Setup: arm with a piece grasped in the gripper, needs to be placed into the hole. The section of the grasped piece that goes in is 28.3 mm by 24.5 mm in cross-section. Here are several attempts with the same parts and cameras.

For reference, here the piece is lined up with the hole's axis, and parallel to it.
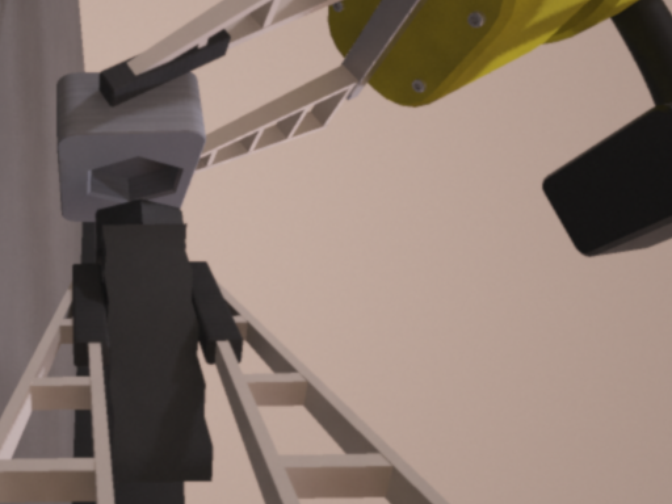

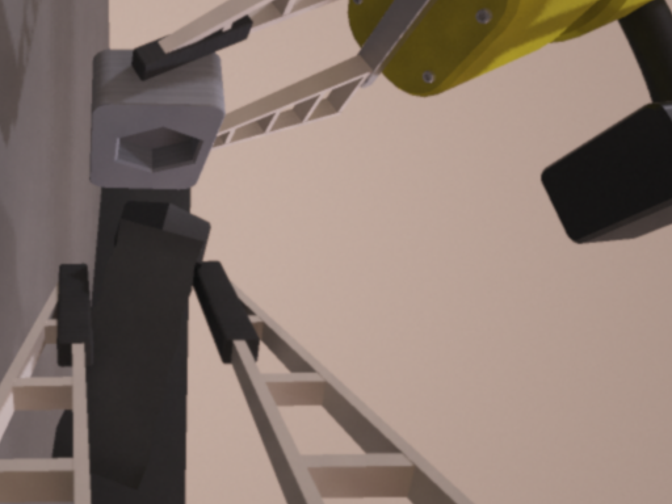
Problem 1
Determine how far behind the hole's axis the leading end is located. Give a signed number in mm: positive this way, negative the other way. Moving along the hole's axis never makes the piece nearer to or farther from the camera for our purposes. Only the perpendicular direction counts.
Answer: -14.4
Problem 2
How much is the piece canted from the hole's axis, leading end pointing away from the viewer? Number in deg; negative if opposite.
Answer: -2
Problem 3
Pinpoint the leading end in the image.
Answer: x=167, y=219

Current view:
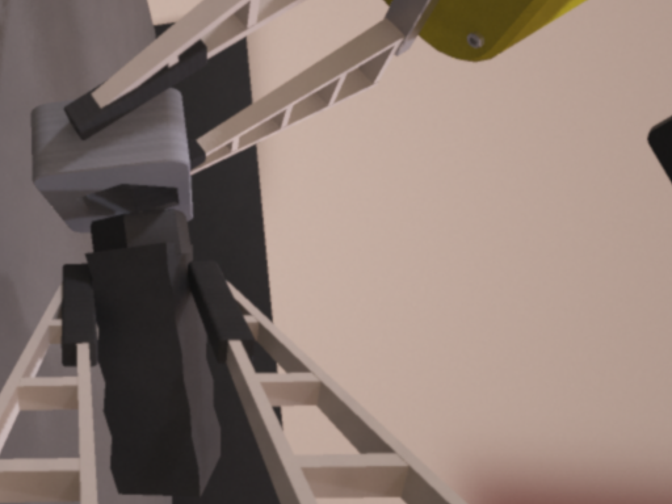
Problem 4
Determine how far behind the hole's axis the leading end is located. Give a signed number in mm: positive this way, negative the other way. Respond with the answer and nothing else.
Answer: 0.6
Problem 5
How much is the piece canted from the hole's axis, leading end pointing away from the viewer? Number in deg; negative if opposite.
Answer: -11
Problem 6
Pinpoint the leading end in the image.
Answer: x=138, y=216

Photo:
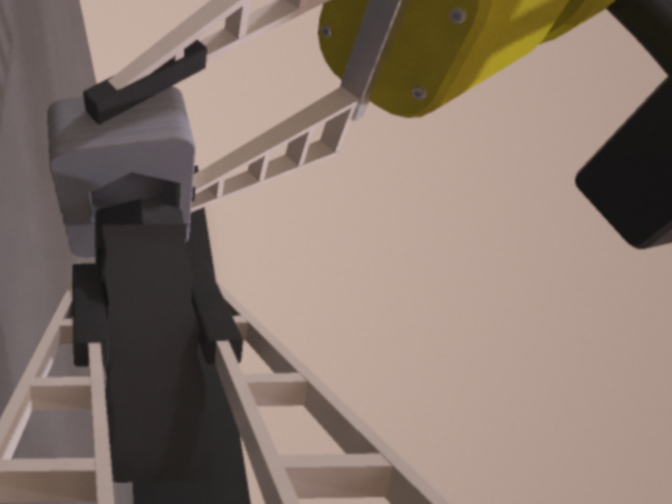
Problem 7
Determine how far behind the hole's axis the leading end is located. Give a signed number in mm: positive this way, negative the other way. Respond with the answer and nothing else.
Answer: -2.1
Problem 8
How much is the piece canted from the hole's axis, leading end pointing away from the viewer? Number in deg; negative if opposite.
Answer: -9
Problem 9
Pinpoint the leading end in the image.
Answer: x=136, y=218

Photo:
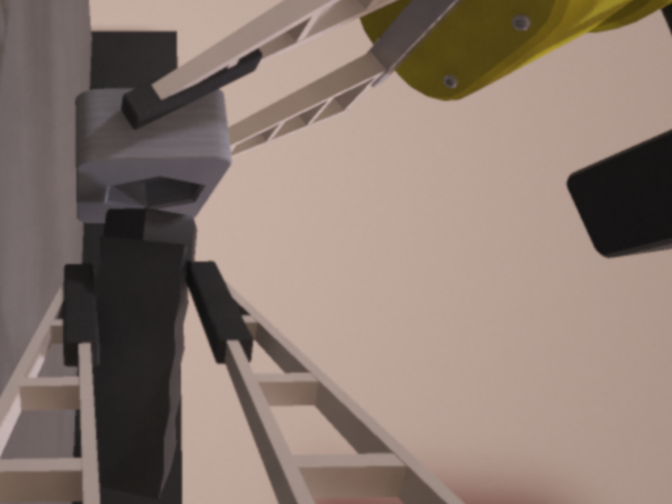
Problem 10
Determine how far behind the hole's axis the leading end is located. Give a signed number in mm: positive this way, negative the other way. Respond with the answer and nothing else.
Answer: -2.6
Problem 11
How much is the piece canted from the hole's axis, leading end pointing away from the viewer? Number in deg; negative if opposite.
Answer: -7
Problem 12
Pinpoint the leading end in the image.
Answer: x=153, y=216

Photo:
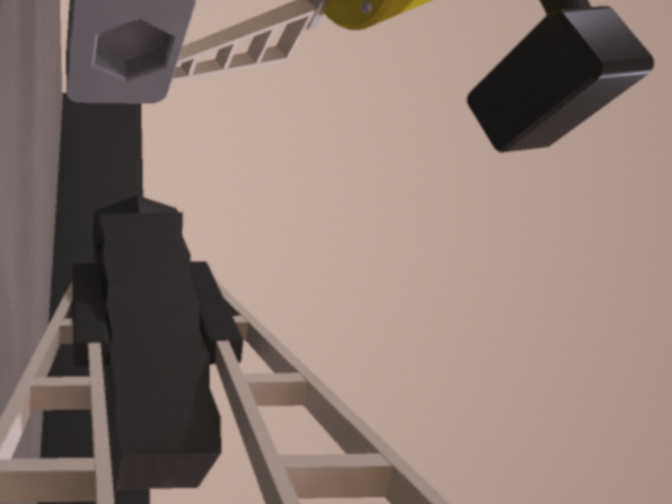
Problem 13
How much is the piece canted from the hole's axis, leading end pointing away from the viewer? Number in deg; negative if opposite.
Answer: 9
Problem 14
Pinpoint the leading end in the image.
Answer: x=133, y=222

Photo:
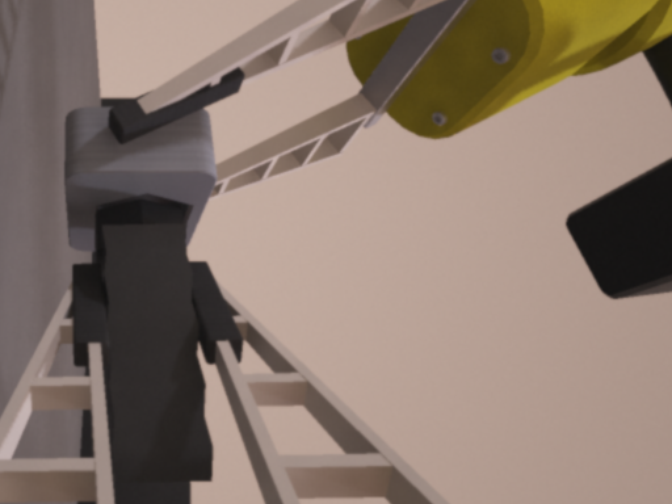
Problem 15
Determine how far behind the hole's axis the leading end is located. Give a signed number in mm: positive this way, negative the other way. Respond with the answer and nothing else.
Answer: -2.1
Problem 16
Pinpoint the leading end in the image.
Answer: x=136, y=218

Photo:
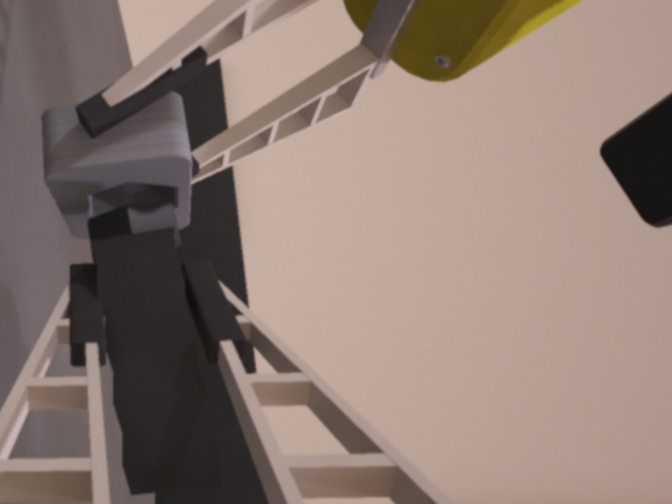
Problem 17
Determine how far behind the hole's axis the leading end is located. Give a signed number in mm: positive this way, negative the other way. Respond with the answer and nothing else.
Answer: -5.4
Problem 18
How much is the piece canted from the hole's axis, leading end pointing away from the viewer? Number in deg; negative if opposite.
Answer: -5
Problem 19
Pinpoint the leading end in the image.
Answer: x=131, y=217
